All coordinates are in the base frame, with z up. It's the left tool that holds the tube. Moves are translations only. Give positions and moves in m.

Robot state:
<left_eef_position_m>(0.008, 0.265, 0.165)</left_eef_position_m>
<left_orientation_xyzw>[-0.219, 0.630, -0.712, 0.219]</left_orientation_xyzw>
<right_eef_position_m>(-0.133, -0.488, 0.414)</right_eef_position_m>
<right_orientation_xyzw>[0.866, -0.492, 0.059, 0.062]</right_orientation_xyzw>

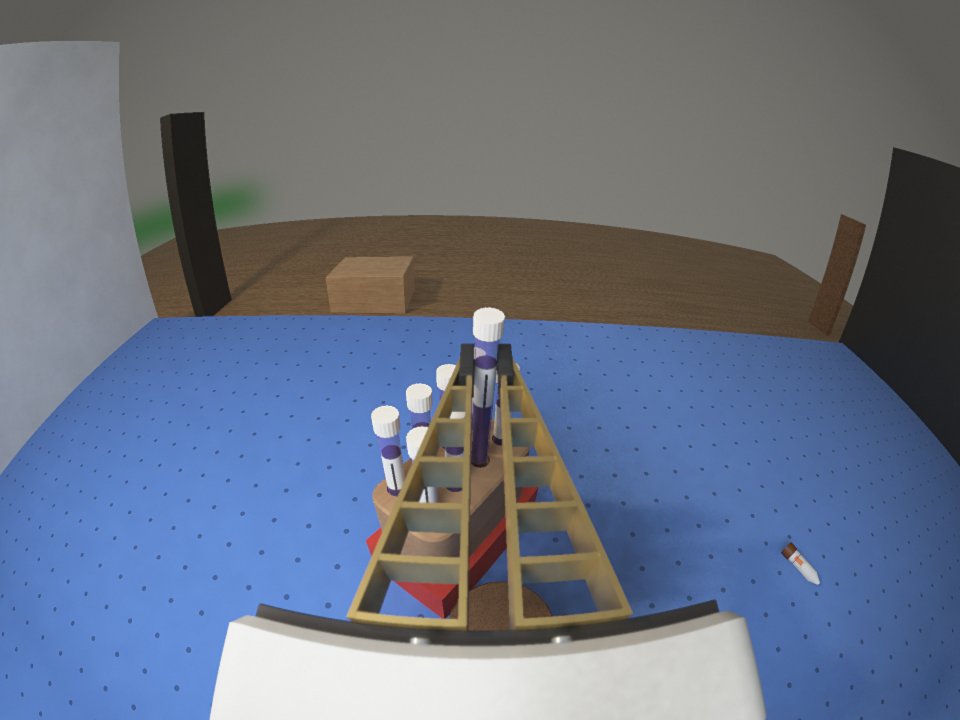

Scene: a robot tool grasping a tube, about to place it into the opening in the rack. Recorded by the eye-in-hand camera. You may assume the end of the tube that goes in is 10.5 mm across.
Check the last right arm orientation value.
[0.866, -0.492, 0.059, 0.062]
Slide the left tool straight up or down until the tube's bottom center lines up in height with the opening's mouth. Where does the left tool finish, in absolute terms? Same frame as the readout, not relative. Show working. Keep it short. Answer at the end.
Now at (0.008, 0.265, 0.165)
Move by (0.000, 0.000, -0.002)
x: 0.008 + 0.000 = 0.008
y: 0.265 + 0.000 = 0.265
z: 0.165 - 0.002 = 0.163
=> (0.008, 0.265, 0.163)
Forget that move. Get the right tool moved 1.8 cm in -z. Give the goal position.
(-0.133, -0.488, 0.396)
